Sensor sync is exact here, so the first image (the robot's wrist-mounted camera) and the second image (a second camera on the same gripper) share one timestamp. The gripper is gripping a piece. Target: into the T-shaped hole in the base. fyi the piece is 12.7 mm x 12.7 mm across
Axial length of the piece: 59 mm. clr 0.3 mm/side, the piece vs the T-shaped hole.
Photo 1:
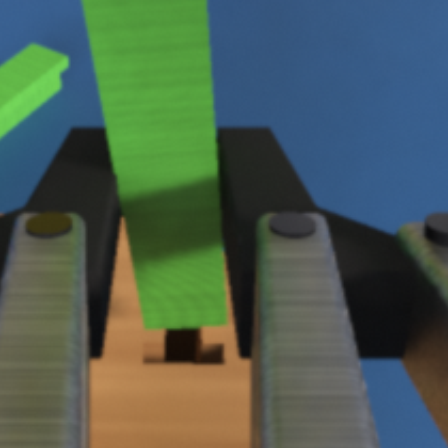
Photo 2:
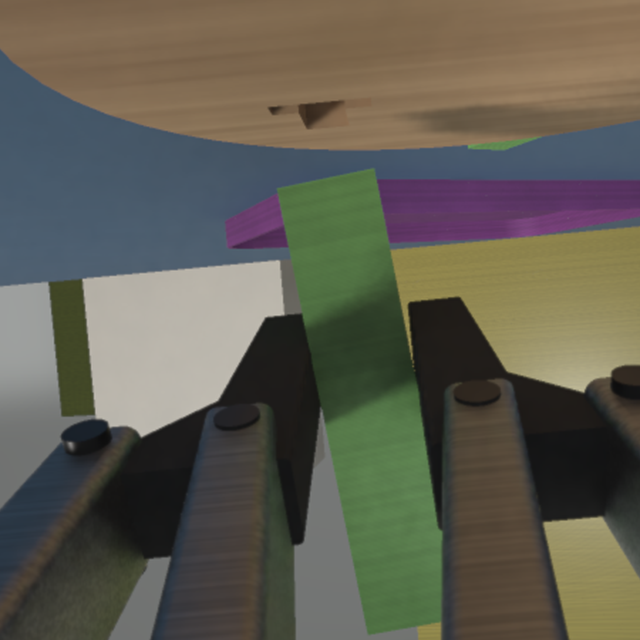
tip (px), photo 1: x=185, y=294
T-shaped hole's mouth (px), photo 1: x=183, y=329
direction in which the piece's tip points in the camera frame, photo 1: [0.09, 0.76, 0.64]
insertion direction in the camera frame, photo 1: [-0.02, 0.76, 0.66]
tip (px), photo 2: x=329, y=185
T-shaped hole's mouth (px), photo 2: x=323, y=115
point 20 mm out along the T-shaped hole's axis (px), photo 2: x=336, y=263
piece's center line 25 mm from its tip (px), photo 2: x=365, y=365
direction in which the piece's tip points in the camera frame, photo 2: [-0.20, -0.98, -0.04]
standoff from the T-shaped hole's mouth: 9.4 mm
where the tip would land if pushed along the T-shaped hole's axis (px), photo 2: x=323, y=115
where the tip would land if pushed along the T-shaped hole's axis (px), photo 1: x=183, y=329

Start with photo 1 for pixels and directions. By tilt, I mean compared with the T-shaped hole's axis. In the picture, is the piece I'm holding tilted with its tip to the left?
No

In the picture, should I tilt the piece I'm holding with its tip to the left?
Yes
